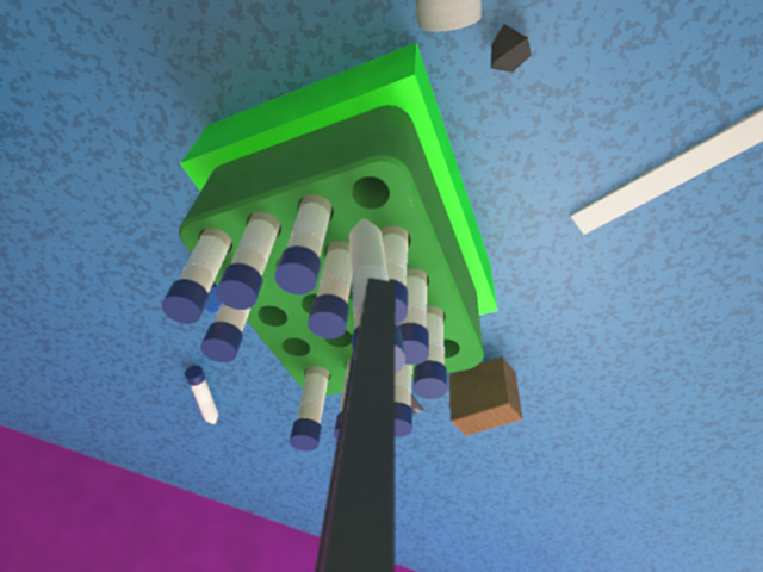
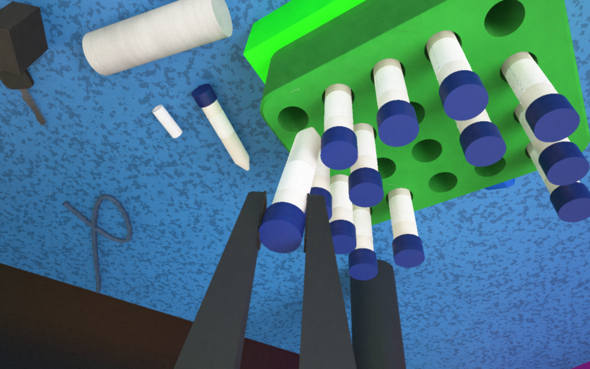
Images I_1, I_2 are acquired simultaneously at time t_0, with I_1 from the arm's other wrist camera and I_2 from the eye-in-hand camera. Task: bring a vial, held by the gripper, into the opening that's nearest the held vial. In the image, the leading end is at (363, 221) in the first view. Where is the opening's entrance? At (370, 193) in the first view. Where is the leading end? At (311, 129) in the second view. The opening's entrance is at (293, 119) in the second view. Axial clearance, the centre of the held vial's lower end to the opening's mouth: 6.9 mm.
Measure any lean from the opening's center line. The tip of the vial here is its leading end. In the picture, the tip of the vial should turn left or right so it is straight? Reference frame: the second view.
left
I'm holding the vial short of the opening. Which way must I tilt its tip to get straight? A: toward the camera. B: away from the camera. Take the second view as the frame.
A
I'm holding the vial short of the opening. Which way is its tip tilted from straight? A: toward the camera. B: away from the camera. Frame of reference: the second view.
B
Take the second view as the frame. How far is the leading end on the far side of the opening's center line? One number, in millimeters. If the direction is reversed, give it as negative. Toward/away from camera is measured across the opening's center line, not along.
0
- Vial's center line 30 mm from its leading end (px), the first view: (368, 266)
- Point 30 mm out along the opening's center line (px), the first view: (363, 239)
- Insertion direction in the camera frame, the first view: [0.06, -0.68, 0.73]
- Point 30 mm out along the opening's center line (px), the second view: (288, 159)
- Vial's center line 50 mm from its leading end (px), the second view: (293, 191)
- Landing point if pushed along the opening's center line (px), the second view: (312, 121)
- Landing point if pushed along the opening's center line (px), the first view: (365, 211)
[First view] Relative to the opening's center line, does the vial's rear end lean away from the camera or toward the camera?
Toward
